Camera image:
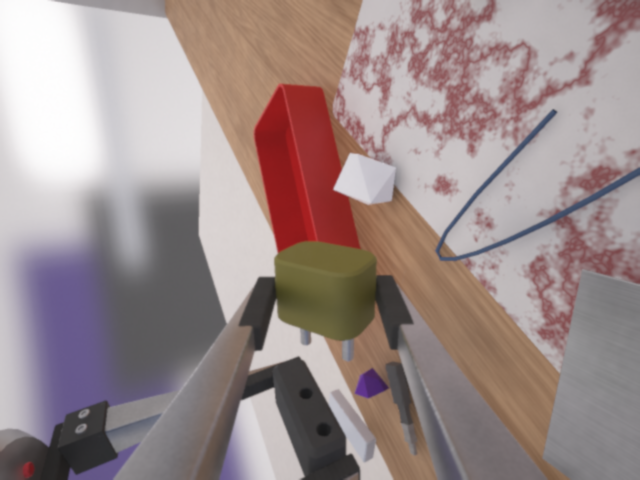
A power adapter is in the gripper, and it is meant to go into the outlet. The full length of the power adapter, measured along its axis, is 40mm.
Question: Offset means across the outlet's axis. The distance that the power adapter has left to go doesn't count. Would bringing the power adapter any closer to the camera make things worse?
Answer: No
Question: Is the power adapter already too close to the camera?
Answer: No
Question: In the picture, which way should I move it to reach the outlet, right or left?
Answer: left
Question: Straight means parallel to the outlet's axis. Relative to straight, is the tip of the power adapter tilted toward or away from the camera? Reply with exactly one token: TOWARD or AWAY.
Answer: TOWARD
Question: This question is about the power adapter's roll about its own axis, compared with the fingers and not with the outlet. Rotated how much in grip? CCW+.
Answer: -31°
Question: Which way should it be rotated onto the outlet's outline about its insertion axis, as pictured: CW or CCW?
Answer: CW
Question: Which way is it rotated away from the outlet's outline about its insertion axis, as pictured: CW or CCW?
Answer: CCW
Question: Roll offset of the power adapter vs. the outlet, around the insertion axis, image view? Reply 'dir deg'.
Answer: ccw 34
